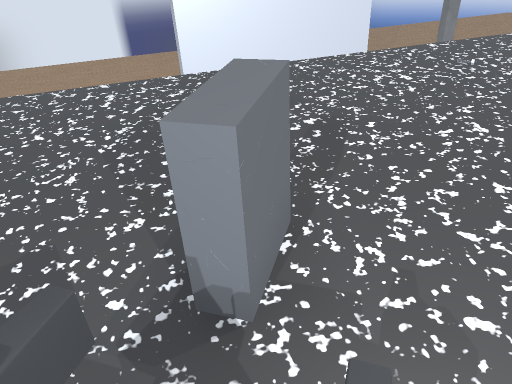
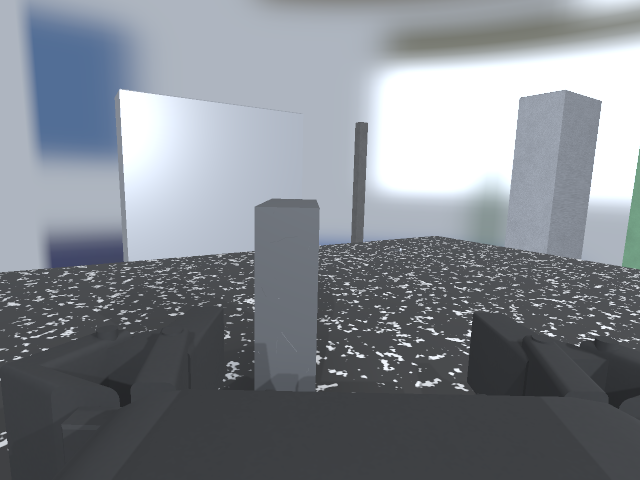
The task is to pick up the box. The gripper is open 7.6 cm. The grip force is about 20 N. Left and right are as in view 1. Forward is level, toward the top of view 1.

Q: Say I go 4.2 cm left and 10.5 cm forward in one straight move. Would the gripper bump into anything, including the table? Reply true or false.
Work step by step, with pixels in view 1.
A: Path of the gripper's tip: (202, 349) to (139, 164)
Height above the table: 6.1 cm to 6.1 cm
After 7.8 cm, a finger hits the box at (239, 237).
Answer: true
